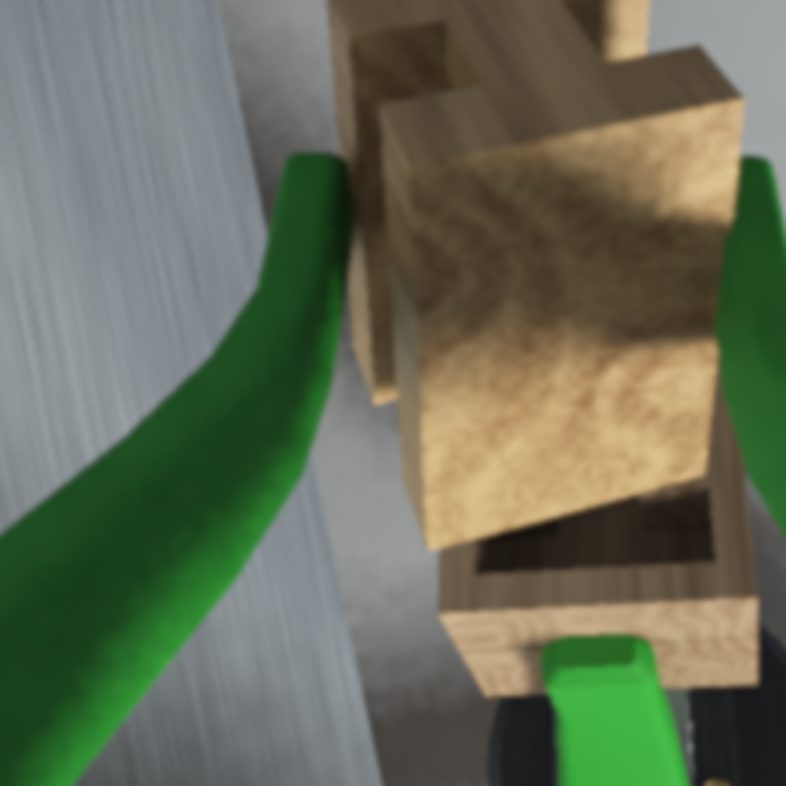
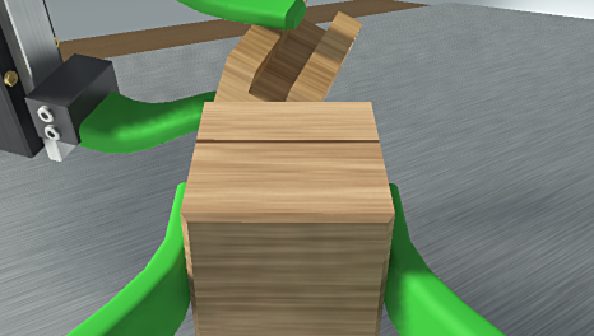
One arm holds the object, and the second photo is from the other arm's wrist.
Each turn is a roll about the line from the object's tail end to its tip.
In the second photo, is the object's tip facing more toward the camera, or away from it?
Toward
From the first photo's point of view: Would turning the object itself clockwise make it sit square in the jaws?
Yes
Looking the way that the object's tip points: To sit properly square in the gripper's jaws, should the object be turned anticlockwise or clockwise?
Clockwise
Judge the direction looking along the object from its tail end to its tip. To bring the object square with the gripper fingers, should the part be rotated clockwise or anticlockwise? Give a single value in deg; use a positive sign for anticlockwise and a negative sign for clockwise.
-19.7
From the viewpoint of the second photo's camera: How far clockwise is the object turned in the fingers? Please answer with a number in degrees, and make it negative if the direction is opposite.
19.7
